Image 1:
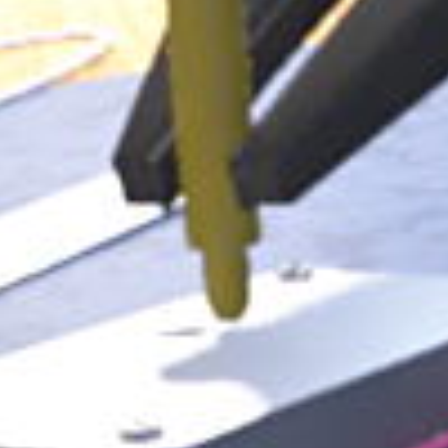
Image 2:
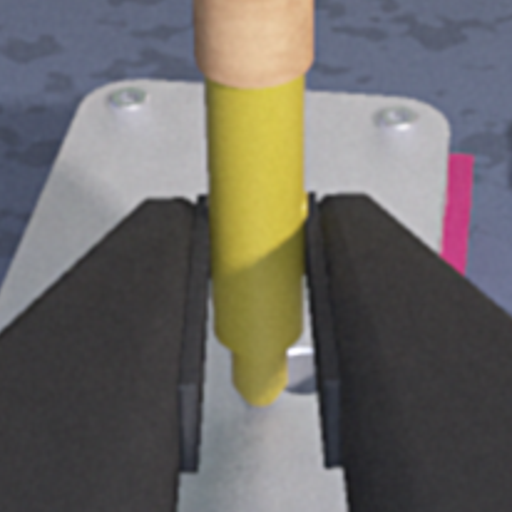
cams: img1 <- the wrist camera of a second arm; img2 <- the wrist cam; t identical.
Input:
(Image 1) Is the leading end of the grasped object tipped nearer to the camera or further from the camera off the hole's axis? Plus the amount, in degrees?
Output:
0°
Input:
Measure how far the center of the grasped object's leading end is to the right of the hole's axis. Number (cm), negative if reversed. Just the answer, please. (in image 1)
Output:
0.52
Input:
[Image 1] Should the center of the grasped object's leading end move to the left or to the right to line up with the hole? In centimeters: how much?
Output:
left, 0.52 cm
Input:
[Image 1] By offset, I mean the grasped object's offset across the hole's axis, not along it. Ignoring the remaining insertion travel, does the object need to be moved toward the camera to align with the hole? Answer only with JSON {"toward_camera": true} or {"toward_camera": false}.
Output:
{"toward_camera": true}
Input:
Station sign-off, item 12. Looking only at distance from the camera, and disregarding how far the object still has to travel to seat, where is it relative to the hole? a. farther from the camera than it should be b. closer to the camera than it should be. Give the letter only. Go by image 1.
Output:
a
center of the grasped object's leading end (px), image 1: [230, 319]
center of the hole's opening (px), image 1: [181, 333]
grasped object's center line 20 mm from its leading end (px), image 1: [214, 126]
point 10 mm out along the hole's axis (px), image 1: [172, 236]
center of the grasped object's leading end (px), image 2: [260, 394]
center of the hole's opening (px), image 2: [304, 371]
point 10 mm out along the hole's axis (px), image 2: [304, 284]
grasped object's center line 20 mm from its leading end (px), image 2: [256, 211]
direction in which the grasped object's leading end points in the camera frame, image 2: [-0.01, 0.84, 0.54]
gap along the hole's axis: 0.07 cm
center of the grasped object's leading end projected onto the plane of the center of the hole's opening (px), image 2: [260, 400]
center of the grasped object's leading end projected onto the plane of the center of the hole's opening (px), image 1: [231, 326]
